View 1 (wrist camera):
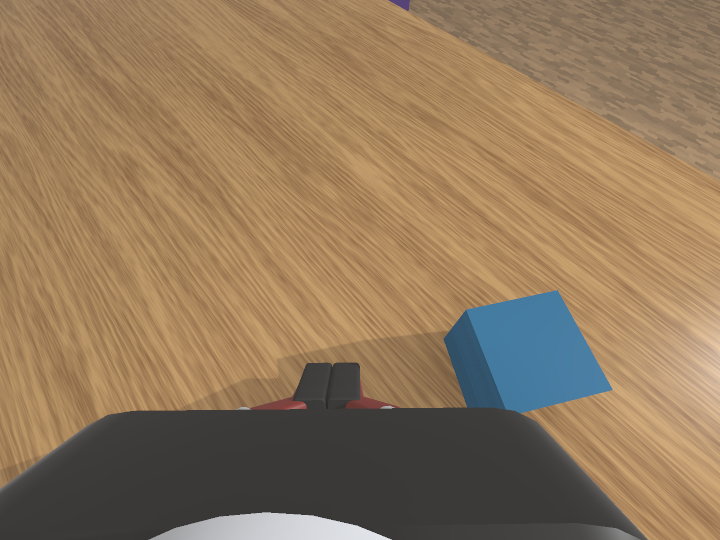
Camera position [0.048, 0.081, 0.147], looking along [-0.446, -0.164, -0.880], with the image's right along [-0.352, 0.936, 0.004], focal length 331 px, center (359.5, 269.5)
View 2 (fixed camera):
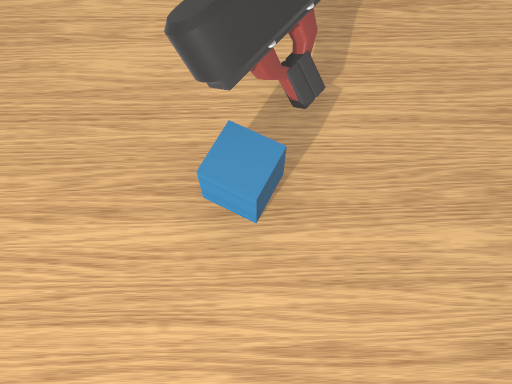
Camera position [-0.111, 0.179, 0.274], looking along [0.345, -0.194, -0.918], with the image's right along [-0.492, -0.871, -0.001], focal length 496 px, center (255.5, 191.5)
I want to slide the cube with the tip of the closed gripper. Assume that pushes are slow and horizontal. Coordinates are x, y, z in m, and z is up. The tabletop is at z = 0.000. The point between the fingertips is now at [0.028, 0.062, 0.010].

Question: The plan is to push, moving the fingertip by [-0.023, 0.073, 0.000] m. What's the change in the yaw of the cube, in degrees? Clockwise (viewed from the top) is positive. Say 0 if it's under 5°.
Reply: -55
